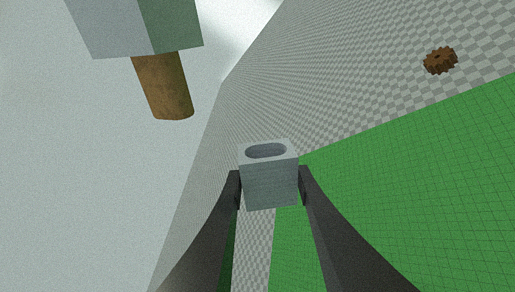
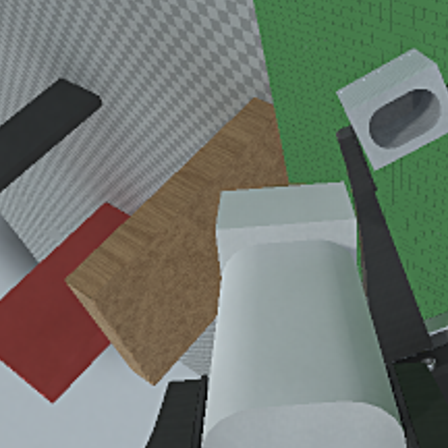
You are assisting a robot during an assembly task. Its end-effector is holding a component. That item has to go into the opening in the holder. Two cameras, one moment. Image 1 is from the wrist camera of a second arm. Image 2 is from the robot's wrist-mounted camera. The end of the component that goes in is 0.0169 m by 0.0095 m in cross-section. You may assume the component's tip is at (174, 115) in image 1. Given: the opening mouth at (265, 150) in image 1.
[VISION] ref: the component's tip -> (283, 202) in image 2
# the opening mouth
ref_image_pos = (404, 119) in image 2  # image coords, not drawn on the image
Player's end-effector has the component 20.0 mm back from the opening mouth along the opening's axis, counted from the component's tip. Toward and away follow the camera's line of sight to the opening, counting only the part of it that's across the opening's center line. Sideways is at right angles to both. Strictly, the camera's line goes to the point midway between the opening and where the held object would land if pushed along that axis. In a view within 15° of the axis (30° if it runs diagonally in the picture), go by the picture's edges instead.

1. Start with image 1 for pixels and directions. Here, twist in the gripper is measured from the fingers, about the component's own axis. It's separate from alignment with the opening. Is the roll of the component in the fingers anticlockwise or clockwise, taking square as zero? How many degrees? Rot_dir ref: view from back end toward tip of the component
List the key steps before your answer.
Across its tip, its midline runs from (166, 119) to (182, 110)
Square in the fingers, that would run from (166, 119) to (182, 110)
So it's rolled about 0°
Answer: 0°

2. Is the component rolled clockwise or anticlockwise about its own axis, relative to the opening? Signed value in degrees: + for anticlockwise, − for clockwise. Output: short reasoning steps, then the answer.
Across its tip, its midline runs from (166, 119) to (182, 110)
Matched to the opening, that would run from (171, 119) to (177, 111)
So it's rolled about 25° clockwise
Answer: -25

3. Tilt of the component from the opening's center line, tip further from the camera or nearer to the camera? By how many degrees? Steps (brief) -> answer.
Tip at (174, 115)
30 mm back along its center line: (144, 23)
If it were straight, that would be at (144, 23)
The difference has a component of 0.3 px nearer to the camera
At about 0.89 px/mm, that's 0.3 / 0.89 = 0.3 mm
Its back end leans asin(0.3 / 30) = 1° that way, so its tip points further from the camera
Answer: further, 1°
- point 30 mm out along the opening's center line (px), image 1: (260, 79)
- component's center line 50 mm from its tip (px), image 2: (292, 310)
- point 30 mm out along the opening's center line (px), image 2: (431, 153)
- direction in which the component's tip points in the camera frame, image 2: [-0.03, -0.47, 0.88]
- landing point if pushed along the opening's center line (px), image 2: (282, 176)
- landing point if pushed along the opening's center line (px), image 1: (188, 157)

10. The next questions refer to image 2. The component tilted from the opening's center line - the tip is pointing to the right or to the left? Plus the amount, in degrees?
0°

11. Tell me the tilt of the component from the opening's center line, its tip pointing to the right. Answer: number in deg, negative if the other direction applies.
0
